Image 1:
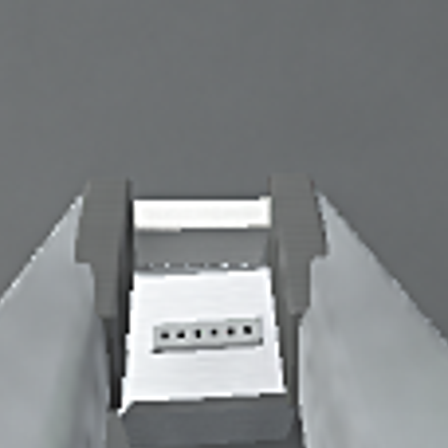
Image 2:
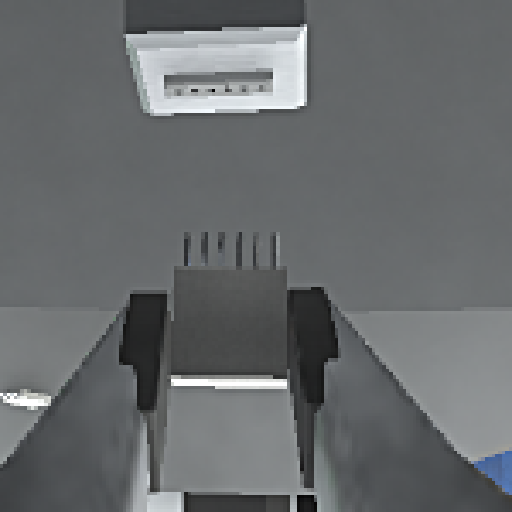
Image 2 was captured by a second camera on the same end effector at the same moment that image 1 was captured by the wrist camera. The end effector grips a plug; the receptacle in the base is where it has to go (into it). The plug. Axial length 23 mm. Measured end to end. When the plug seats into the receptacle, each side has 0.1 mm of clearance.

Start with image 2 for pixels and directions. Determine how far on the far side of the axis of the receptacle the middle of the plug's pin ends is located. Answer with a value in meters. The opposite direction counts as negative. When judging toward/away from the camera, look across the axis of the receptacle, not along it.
0.0033
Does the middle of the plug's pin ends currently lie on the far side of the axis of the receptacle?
yes
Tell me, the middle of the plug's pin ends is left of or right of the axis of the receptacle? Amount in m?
0.0016 m right
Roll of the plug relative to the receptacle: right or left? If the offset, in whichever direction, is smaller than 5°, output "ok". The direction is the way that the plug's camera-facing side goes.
ok
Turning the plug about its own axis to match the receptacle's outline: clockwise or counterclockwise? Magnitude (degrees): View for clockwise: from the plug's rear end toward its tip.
3° counterclockwise
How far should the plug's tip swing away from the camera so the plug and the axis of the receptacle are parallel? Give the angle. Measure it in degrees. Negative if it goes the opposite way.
-5
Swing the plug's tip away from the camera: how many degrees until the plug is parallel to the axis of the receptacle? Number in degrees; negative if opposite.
-5
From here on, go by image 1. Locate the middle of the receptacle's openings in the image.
(206, 333)
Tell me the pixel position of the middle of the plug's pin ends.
(195, 263)
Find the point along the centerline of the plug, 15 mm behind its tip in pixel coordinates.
(199, 233)
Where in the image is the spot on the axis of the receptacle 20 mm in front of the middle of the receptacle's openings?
(207, 292)
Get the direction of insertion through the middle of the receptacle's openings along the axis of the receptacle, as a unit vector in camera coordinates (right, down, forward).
[0.04, 0.57, 0.82]
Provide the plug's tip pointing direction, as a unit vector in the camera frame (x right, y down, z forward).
[0.00, 0.49, 0.87]
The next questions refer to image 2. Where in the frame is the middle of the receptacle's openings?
(219, 90)
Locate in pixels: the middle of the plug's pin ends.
(231, 234)
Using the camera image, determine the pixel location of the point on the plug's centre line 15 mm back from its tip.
(229, 327)
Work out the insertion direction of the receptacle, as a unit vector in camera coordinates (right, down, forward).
[0.00, -0.87, 0.49]
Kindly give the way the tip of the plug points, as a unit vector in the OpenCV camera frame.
[0.04, -0.82, 0.56]
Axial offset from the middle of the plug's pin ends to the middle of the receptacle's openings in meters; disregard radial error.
0.0229 m
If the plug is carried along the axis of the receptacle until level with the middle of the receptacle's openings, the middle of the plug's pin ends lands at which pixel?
(229, 100)
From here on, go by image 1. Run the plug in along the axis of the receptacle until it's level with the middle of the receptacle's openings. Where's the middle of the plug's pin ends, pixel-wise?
(195, 313)
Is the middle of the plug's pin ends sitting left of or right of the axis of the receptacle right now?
left
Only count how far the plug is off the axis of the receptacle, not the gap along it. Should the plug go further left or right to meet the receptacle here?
right
